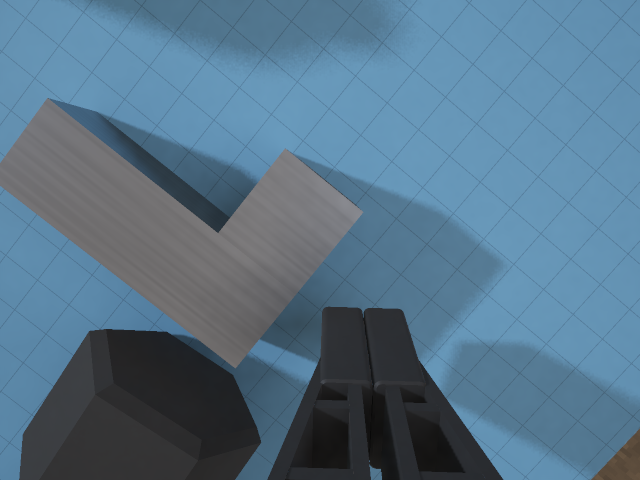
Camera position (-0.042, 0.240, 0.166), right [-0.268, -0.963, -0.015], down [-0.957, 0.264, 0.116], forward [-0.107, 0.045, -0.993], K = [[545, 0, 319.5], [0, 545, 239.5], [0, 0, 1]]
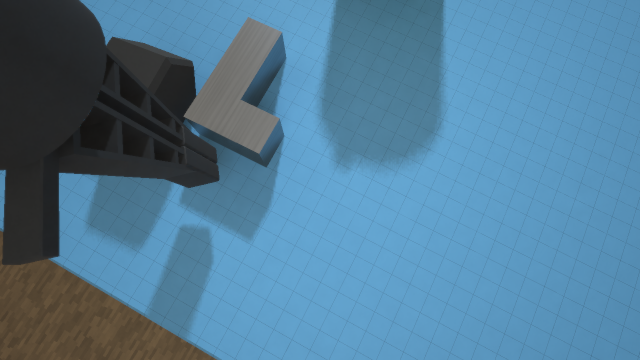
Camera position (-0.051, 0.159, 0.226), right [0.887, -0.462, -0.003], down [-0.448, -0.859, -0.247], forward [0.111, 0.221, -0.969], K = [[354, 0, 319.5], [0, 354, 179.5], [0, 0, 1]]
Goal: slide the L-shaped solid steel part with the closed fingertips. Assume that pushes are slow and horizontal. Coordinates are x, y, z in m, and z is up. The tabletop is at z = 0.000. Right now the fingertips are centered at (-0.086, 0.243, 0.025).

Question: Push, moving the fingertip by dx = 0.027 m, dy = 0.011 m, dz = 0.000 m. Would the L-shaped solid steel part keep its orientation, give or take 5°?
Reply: No.

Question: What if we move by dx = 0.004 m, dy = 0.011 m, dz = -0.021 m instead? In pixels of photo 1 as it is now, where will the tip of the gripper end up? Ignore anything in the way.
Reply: (319, 318)

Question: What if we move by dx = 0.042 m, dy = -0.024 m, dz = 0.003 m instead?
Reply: (410, 165)

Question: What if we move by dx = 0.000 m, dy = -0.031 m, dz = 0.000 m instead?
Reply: (476, 312)
